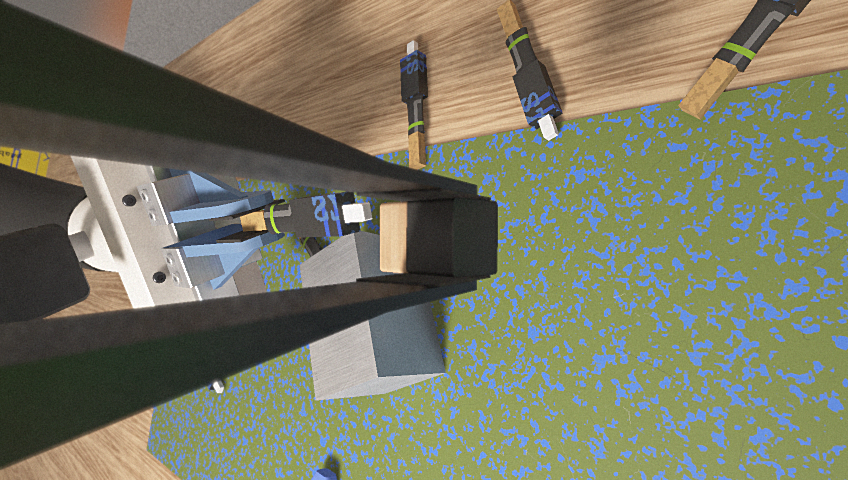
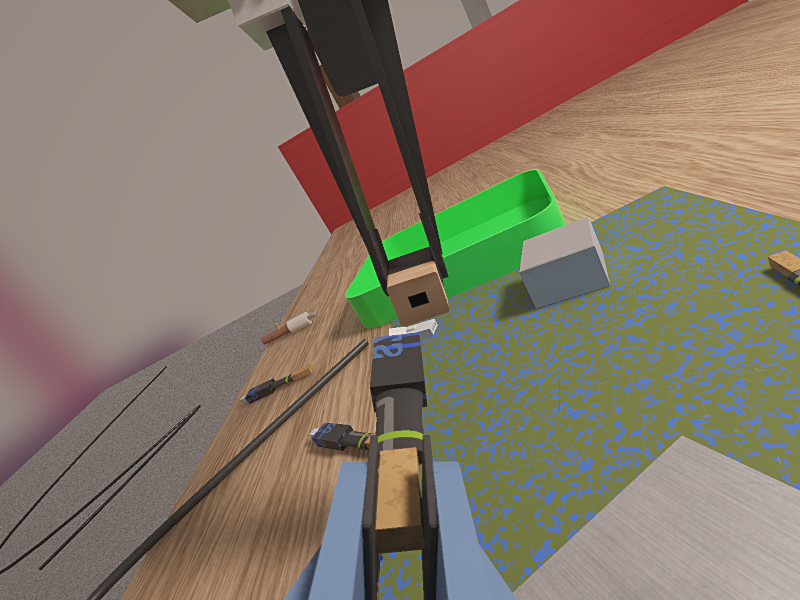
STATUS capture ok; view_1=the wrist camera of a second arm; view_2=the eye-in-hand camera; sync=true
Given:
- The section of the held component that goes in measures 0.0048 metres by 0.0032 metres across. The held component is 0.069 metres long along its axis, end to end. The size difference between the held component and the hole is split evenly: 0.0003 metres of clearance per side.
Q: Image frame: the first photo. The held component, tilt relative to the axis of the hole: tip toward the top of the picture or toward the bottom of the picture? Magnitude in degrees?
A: up, 1°
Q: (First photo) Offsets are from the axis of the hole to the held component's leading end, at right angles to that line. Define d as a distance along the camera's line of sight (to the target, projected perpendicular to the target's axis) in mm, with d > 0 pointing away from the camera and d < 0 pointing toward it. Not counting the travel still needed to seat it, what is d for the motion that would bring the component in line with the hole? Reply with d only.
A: -1
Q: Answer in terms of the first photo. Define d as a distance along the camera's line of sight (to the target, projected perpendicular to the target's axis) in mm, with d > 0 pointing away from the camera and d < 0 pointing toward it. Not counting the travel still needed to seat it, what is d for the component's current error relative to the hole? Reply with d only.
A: 1
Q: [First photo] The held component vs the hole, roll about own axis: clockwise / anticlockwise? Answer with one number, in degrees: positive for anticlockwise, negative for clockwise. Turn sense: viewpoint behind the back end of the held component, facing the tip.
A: -12
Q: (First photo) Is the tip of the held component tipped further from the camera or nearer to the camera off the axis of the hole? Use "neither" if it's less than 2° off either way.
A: further
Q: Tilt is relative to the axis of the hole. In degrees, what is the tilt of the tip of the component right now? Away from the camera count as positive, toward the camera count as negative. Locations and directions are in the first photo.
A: +3°
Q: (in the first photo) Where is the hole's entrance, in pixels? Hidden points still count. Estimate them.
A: [403, 237]
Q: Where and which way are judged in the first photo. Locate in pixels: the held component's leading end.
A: [367, 211]
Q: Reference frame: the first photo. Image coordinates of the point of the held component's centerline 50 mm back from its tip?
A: [273, 219]
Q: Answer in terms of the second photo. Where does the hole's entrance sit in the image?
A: [418, 299]
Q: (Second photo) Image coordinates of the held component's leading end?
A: [398, 331]
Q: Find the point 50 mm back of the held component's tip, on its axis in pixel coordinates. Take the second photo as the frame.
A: [399, 451]
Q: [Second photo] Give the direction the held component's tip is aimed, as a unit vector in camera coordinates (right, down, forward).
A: [-0.01, -0.38, 0.93]
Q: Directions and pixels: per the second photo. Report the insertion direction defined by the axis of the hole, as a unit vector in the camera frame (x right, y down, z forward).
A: [-0.01, -0.43, 0.90]
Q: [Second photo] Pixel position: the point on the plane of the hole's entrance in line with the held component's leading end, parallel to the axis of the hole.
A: [398, 307]
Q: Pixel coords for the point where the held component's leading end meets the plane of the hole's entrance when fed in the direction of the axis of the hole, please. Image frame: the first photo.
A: [404, 209]
